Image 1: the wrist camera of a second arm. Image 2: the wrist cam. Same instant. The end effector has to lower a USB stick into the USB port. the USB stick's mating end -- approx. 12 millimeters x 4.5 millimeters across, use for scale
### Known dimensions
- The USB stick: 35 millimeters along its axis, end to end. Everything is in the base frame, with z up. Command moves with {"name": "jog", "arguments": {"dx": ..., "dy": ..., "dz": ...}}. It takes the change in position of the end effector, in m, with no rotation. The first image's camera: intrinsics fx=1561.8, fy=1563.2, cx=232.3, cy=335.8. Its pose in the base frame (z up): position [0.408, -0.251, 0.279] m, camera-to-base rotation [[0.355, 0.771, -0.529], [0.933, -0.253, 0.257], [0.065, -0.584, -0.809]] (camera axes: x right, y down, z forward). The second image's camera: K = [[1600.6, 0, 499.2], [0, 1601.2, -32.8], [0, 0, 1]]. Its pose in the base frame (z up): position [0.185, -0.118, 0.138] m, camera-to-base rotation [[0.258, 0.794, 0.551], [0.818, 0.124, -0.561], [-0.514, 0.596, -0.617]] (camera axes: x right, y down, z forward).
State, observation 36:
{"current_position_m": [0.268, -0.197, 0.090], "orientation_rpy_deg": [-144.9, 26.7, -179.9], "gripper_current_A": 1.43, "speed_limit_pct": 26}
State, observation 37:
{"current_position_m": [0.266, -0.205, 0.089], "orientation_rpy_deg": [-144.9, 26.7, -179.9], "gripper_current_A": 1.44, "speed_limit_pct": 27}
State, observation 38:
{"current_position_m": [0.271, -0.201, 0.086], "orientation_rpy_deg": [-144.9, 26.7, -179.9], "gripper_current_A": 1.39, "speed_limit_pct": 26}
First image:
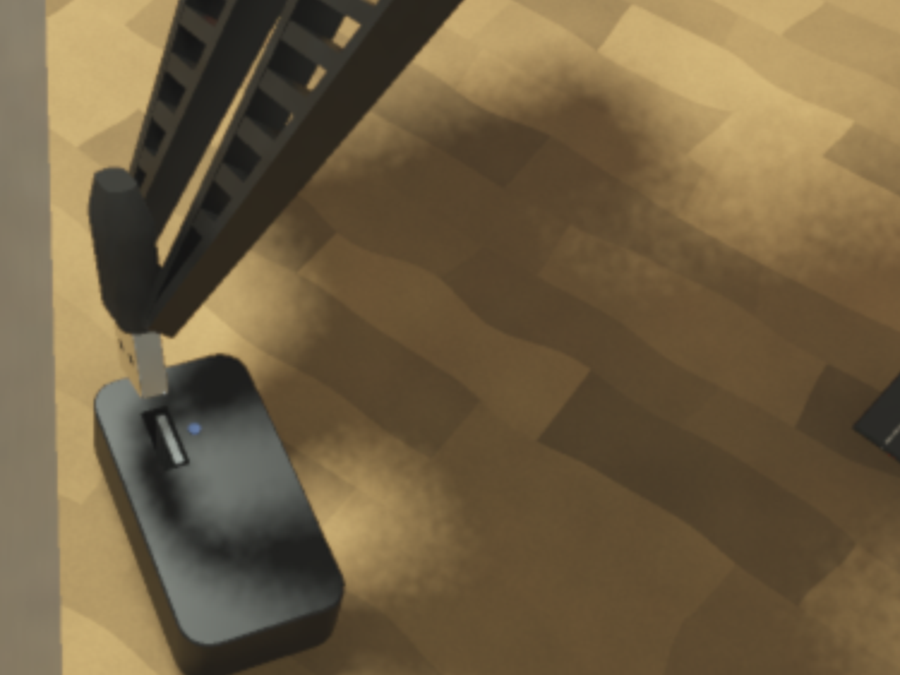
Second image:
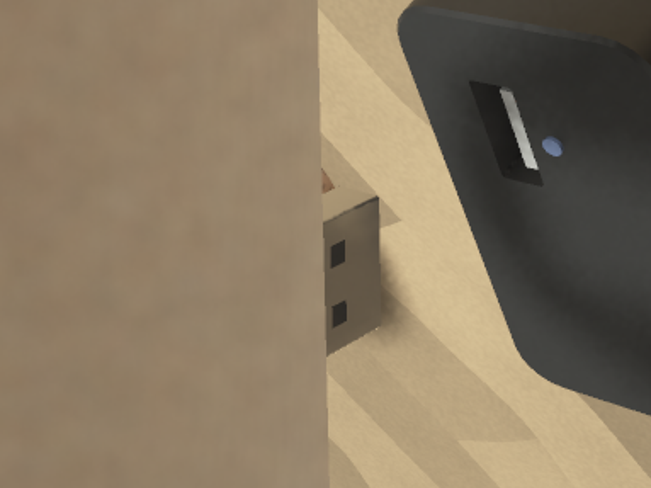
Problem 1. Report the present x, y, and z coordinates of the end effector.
[0.271, -0.201, 0.086]
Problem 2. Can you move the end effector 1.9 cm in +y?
{"name": "jog", "arguments": {"dx": 0.000, "dy": 0.019, "dz": 0.000}}
